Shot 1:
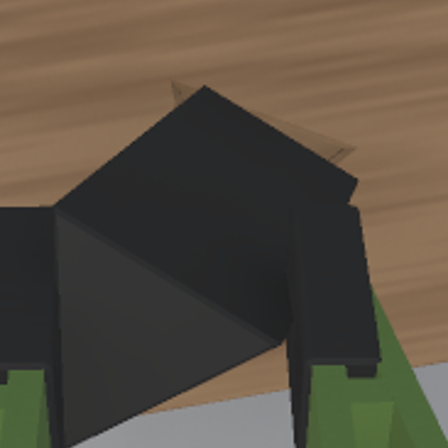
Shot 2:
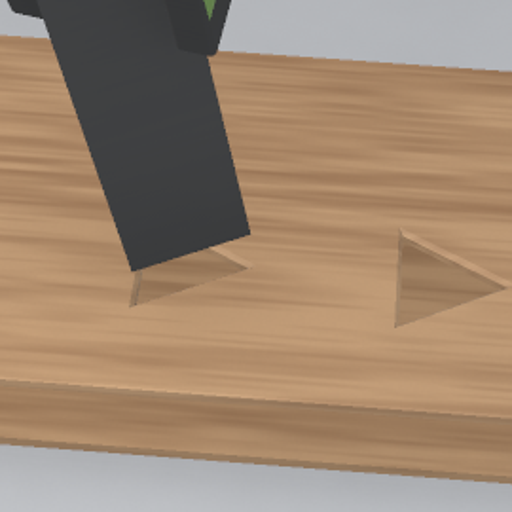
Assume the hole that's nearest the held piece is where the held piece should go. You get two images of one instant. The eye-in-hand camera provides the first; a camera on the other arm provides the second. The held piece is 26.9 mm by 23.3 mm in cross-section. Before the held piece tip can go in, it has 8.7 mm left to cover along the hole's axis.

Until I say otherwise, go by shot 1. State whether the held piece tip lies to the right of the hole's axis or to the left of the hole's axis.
right

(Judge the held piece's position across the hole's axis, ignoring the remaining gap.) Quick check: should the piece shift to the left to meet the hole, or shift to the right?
It should shift to the left.

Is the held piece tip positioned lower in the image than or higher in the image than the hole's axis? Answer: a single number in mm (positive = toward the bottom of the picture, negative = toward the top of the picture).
0

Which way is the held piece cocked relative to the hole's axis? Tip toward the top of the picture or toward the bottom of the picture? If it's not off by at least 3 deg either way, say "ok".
ok

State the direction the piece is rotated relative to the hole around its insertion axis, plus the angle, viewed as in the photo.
clockwise, 10°

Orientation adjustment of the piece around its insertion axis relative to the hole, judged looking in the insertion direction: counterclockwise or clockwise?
counterclockwise

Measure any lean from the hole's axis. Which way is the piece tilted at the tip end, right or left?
Right
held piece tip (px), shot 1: x=256, y=174
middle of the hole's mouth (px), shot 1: x=245, y=166
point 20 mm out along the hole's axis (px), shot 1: x=246, y=192
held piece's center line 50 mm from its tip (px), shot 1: x=184, y=267
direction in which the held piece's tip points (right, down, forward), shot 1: [0.12, -0.27, 0.95]
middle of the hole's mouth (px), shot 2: x=177, y=259
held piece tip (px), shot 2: x=184, y=231
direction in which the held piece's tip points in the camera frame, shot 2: [0.16, 0.55, 0.82]
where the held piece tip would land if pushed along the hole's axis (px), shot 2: x=185, y=260
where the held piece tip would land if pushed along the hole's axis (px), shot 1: x=255, y=164

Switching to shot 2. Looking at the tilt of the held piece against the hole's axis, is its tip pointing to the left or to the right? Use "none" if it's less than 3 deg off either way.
right

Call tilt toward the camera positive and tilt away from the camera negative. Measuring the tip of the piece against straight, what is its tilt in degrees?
+2°

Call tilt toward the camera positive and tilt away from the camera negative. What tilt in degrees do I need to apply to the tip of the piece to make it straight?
-2°
